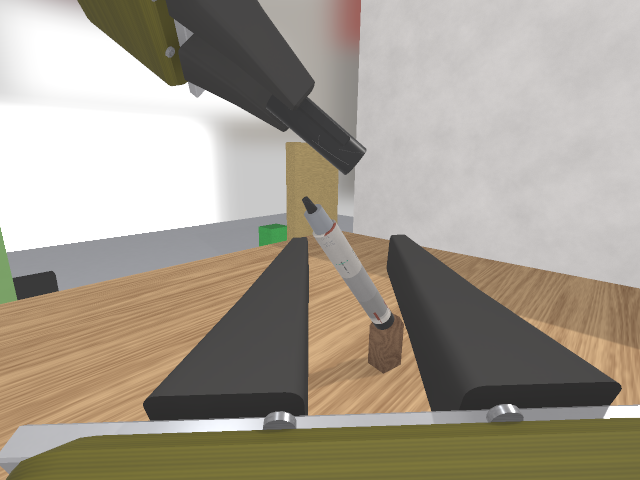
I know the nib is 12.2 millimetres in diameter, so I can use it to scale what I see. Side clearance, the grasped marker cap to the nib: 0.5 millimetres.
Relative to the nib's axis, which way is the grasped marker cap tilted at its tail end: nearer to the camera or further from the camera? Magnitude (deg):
19 degrees further
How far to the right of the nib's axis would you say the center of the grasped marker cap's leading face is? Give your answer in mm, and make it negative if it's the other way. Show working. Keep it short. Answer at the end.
Leading end at (355, 162), nib at (304, 198)
Gap along the axis ≈ 8.3 mm
Pushed straight on, it lands at (362, 176)
Its miss has a component of 61.2 px to the right
Scale that way ≈ 1.94 px/mm
Offset = 61.2 / 1.94 = 31.5 mm
So: 31.5
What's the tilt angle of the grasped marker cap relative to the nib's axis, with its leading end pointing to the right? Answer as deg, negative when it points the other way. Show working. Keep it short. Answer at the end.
Leading end at (355, 162)
30 mm back along its center line: (307, 120)
If it were straight, that would be at (327, 105)
The difference has a component of 23.2 px to the left
At about 2.26 px/mm, that's 23.2 / 2.26 = 10.3 mm
Its tail end leans asin(10.3 / 30) = 20° that way, so its leading end points to the right
So: 20
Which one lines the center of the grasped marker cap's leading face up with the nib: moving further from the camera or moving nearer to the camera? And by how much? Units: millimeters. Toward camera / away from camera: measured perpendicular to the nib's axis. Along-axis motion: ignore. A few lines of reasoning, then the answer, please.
Leading end at (355, 162), nib at (304, 198)
Gap along the axis ≈ 8.3 mm
Pushed straight on, it lands at (362, 176)
Its miss has a component of 10.5 px nearer to the camera
Scale that way ≈ 0.84 px/mm
Offset = 10.5 / 0.84 = 12.5 mm
So: 12.5 mm further
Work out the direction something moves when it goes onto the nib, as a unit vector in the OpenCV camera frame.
[0.47, 0.70, 0.53]
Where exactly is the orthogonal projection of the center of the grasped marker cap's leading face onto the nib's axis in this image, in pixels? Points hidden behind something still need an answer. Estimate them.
(296, 186)
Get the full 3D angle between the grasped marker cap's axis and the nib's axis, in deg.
27
